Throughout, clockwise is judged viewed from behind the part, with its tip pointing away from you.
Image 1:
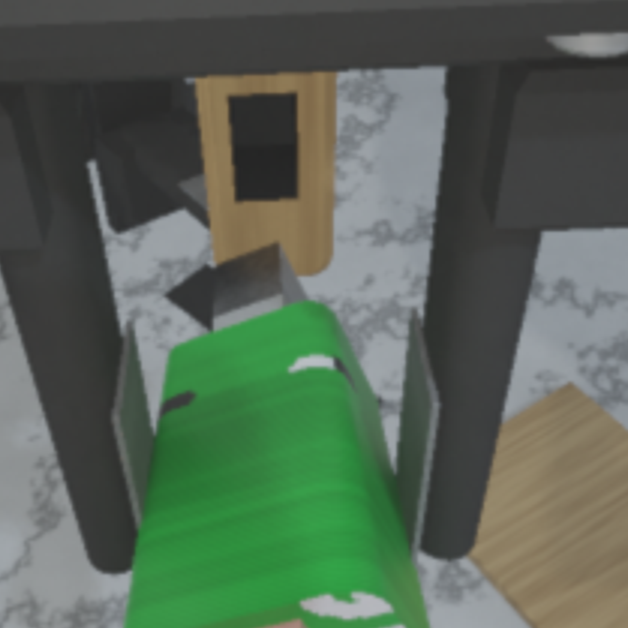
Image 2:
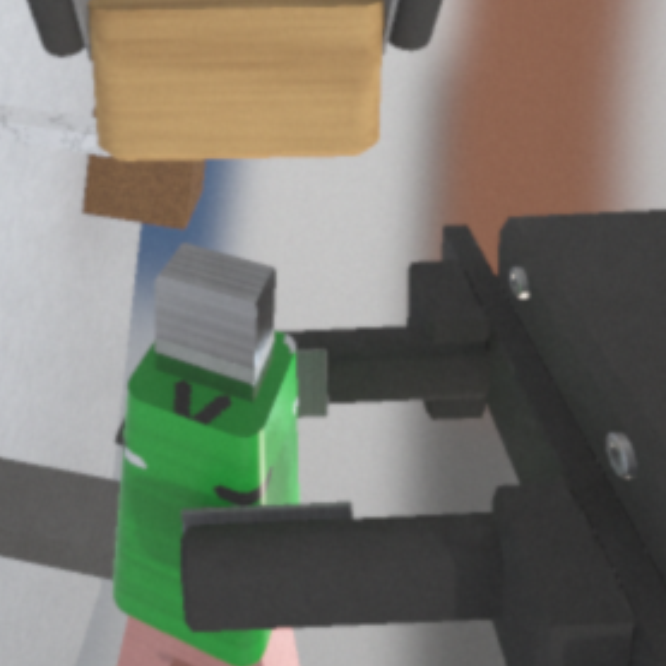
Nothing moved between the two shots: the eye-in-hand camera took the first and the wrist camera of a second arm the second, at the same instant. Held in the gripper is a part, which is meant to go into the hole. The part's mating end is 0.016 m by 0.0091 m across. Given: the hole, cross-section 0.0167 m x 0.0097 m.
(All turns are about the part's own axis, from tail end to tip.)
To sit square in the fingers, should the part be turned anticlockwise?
No
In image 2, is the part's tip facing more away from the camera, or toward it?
Toward
